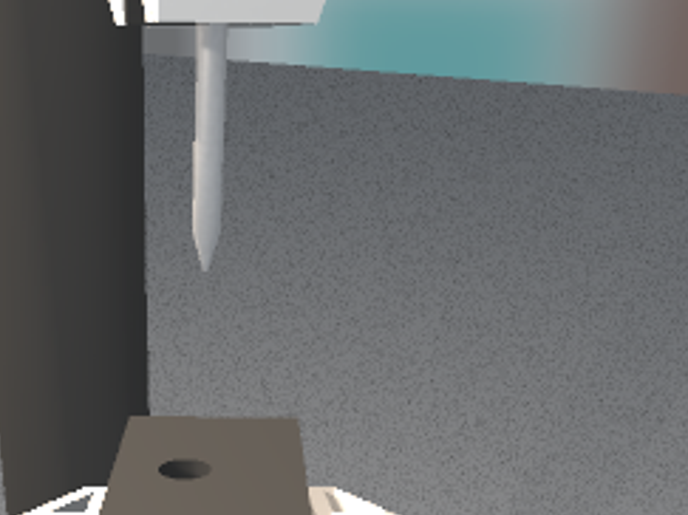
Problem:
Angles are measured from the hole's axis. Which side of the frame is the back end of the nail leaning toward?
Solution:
Right

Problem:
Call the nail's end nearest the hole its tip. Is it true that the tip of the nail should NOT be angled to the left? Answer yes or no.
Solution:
yes

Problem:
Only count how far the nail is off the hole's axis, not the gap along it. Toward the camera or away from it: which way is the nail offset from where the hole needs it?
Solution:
Away

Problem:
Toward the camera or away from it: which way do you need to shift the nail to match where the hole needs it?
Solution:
Toward

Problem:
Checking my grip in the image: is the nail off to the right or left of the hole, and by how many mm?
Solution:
Right, 2.3 mm

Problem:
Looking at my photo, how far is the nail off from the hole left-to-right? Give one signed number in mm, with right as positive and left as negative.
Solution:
+2.3 mm

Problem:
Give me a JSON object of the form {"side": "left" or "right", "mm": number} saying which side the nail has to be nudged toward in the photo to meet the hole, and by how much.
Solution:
{"side": "left", "mm": 2.3}

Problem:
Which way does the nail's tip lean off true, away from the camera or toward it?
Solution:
Away

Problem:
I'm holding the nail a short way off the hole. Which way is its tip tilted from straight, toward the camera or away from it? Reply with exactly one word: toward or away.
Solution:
away
